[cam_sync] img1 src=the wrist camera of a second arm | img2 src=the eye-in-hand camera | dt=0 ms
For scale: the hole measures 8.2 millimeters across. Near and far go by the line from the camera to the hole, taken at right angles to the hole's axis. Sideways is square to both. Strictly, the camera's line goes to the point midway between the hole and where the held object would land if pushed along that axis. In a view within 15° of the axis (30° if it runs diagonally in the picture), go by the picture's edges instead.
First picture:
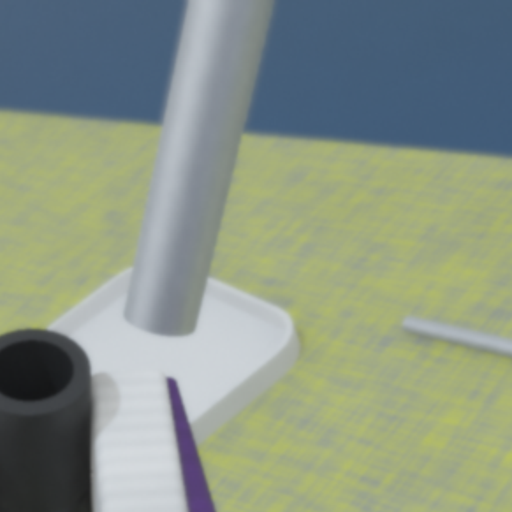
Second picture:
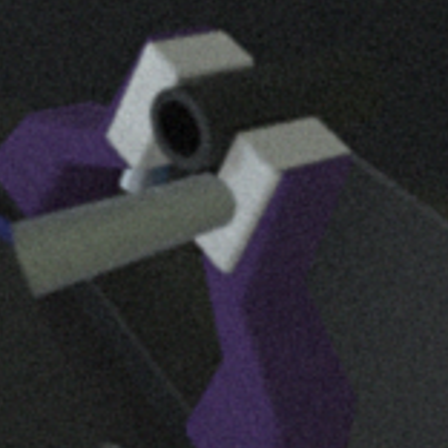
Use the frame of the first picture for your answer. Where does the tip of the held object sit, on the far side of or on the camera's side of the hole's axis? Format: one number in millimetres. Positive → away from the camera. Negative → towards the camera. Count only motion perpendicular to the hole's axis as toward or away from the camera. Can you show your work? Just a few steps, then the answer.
The first picture: tip at (159, 320), hole at (30, 370)
The second picture: tip at (211, 201), hole at (178, 128)
Let g be the gap along the axis, d the offset away from the first picture's camera, and s the offset to the right in the first picture
s ≈ 11.9 mm
In the first picture it looks 3.8 mm out along the axis: 0.7 g + 0.71 d - 0.05 s = 3.8
In the second picture it looks -0.9 mm out along the axis: 0.71 g - 0.59 d - 0.37 s = -0.9
Solving: g = 5.5 mm, d = 0.7 mm
Answer: 0.7
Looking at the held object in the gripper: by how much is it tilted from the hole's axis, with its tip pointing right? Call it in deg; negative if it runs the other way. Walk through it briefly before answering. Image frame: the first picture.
Tip at (159, 320)
20 mm back along its center line: (208, 103)
If it were straight, that would be at (168, 136)
The difference has a component of 45.1 px right
At about 12.26 px/mm, that's 45.1 / 12.26 = 3.7 mm
Its tail end leans asin(3.7 / 20) = 11° that way, so its tip points left
Answer: -11
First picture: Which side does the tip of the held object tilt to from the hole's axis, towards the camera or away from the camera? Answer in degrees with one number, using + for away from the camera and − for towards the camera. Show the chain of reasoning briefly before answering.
If it were straight, the held object would be seen about 47° from end-on
It's seen about 68° from end-on
Its tail end leans 68 - 47 = 21° away from the camera, so its tip points towards the camera
Answer: -21
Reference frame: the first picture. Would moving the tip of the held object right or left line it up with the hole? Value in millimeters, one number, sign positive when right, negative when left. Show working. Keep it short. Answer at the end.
Tip at (159, 320), hole at (30, 370)
Gap along the axis ≈ 5.5 mm
Pushed straight in, it lands at (157, 363)
Its miss has a component of 126.7 px right
Scale that way ≈ 10.63 px/mm
Offset = 126.7 / 10.63 = 11.9 mm
Answer: -11.9
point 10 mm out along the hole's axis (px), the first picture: (26, 290)
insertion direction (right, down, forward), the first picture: [0.01, 0.67, 0.74]
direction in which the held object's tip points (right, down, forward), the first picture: [-0.18, 0.87, 0.45]
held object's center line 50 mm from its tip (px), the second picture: (40, 254)
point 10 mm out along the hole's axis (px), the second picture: (130, 140)
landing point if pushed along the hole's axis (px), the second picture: (238, 192)
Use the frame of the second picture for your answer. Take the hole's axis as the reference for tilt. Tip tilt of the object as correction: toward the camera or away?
As correction, the tip should be tilted 23° toward the camera.
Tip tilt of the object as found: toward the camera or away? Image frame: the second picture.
As found, the tip is tilted 23° away from the camera.
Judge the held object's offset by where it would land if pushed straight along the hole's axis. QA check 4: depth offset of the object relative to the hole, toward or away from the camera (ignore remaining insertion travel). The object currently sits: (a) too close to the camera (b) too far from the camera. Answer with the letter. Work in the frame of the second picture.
a
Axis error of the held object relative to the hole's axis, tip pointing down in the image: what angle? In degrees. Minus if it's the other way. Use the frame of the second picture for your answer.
1
